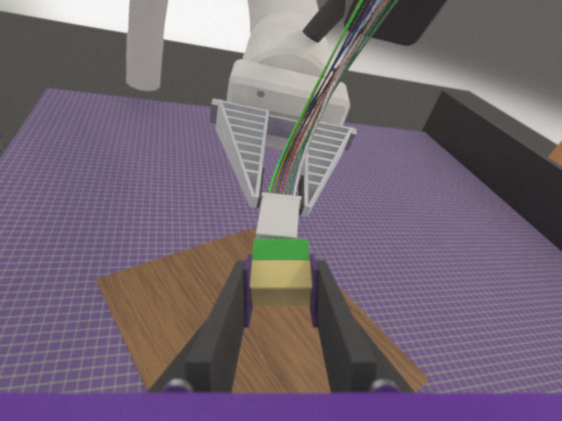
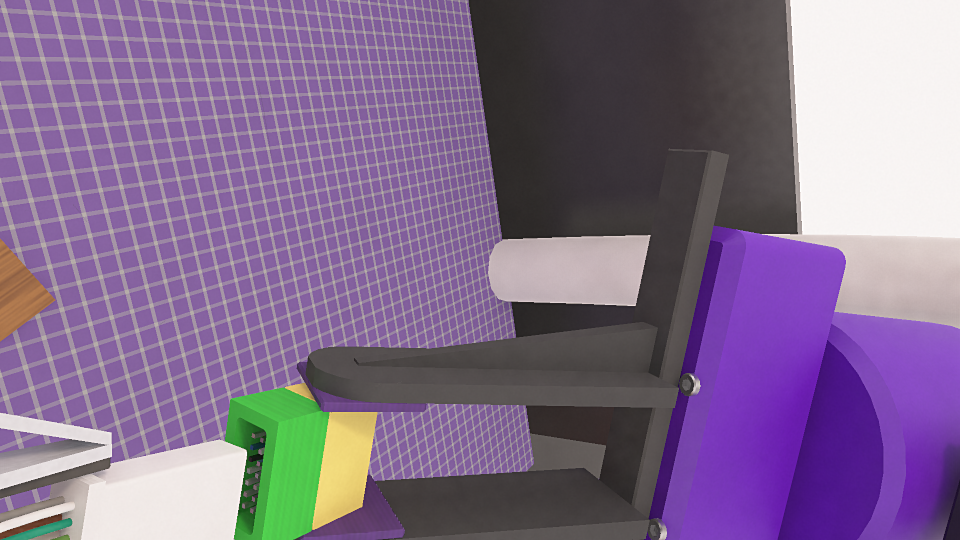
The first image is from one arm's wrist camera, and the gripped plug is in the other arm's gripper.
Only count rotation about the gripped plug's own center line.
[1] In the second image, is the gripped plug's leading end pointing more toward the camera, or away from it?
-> away

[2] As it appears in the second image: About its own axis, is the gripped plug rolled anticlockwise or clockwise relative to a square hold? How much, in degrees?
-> 9° clockwise

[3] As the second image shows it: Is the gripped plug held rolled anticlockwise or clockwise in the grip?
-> clockwise

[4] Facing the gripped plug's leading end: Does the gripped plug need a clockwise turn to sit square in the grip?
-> yes
